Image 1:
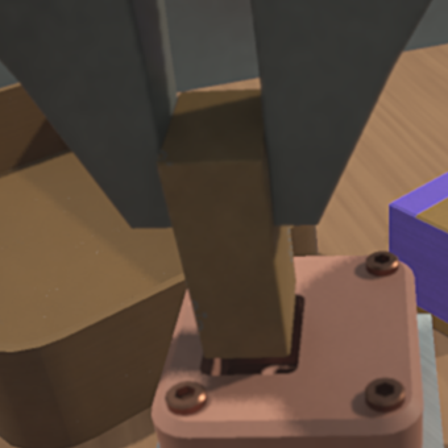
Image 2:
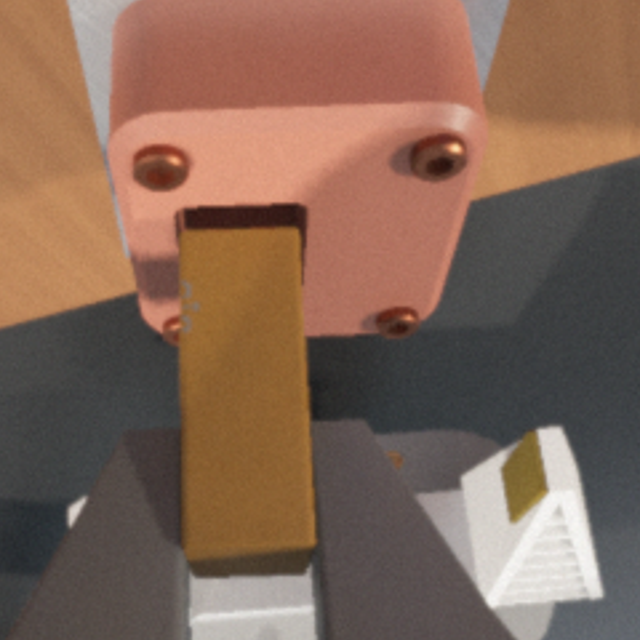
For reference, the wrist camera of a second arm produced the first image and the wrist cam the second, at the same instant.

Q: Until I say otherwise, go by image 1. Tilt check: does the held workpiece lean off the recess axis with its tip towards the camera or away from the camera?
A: away

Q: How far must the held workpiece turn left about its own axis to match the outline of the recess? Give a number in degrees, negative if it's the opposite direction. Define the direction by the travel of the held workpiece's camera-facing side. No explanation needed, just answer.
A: 0

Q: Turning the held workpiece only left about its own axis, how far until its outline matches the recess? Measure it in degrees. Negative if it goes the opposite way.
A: 0

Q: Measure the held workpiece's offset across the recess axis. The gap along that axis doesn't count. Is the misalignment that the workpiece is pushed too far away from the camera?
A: Yes

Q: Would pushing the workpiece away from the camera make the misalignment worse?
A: Yes

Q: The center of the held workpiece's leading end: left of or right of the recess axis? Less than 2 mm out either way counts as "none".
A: none
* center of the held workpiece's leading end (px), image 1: (252, 317)
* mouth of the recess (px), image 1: (254, 332)
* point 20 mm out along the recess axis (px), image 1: (239, 223)
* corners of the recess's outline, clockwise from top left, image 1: (217, 295), (305, 293), (297, 374), (197, 375)
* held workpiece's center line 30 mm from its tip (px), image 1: (222, 153)
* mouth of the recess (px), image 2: (242, 256)
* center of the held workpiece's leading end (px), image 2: (240, 267)
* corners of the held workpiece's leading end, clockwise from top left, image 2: (179, 229), (299, 226), (293, 300), (190, 303)
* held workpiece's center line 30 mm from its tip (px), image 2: (248, 520)
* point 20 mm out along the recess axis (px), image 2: (248, 409)
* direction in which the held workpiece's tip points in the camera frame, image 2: [-0.03, -0.94, 0.33]
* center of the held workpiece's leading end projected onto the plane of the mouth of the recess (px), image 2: (240, 251)
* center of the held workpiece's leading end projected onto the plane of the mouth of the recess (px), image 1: (253, 328)

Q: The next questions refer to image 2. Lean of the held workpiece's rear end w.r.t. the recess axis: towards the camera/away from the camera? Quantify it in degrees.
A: away, 6°

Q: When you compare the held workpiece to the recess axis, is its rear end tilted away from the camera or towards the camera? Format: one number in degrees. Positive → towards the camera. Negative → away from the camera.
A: -6
